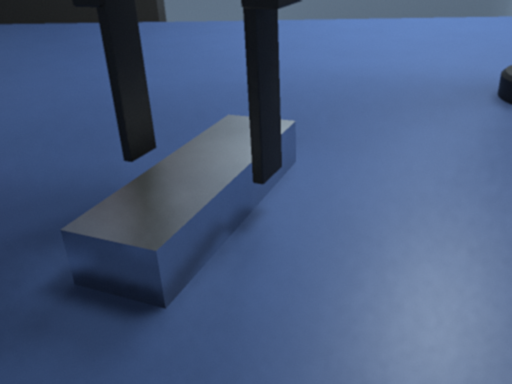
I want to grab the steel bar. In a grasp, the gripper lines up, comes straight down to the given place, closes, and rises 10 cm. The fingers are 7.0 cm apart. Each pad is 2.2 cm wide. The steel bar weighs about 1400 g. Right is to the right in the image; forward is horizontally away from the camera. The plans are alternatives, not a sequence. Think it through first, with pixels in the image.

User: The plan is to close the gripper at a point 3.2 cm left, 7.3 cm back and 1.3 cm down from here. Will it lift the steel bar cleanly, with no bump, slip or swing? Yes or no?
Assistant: Open fingertips: [40, 252] and [177, 293]
Their height above the table: 1.0 cm
Way in: clear.
The fingers overlap it by 1.6 cm from their tips.
Width at the pads: 4.4 cm
Once gripped, the pads press on it head-on.
Weight: about 1400 g
Center of mass: [204, 188], 7.1 cm horizontally from the middle of where it's gripped
That's more twist than the pads can resist.
Answer: No

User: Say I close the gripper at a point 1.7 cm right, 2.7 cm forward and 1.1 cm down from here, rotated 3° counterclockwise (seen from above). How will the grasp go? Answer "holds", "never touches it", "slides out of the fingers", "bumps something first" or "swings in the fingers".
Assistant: Open fingertips: [183, 155] and [295, 169]
Their height above the table: 1.2 cm
Way in: clear.
The fingers overlap it by 1.5 cm from their tips.
Width at the pads: 4.4 cm
Once gripped, the pads press on it head-on.
Weight: about 1400 g
Center of mass: [204, 188], 3.7 cm horizontally from the middle of where it's gripped
That's more twist than the pads can resist.
Answer: swings in the fingers

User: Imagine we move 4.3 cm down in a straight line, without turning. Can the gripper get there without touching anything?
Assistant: Path of the gripper's tip: [200, 163] to [208, 235]
Height above the table: 2.3 cm to -2.0 cm
After 2.4 cm, a finger hits the table at [138, 202].
Answer: No

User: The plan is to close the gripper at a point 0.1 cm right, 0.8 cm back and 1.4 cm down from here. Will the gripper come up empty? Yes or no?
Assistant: Open fingertips: [147, 184] and [266, 206]
Their height above the table: 1.0 cm
Way in: clear.
The fingers overlap it by 1.7 cm from their tips.
Width at the pads: 4.5 cm
Once gripped, the pads press on it head-on.
Weight: about 1400 g
Center of mass: [204, 188], 0.2 cm horizontally from the middle of where it's gripped
The pads can hold that.
Answer: No

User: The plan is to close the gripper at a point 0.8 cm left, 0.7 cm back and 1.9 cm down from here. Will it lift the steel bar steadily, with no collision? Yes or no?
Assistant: Open fingertips: [132, 192] and [247, 215]
Their height above the table: 0.5 cm
Way in: clear.
The fingers overlap it by 2.2 cm from their tips.
Width at the pads: 4.4 cm
Once gripped, the pads press on it head-on.
Weight: about 1400 g
Center of mass: [204, 188], 0.5 cm horizontally from the middle of where it's gripped
The pads can hold that.
Answer: Yes

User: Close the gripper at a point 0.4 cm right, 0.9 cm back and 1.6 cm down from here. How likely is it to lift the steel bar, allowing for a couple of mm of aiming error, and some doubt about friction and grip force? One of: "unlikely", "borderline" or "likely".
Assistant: Open fingertips: [154, 189] and [272, 212]
Their height above the table: 0.7 cm
Way in: clear.
The fingers overlap it by 1.9 cm from their tips.
Width at the pads: 4.5 cm
Once gripped, the pads press on it head-on.
Weight: about 1400 g
Center of mass: [204, 188], 0.1 cm horizontally from the middle of where it's gripped
The pads can hold that.
Answer: likely
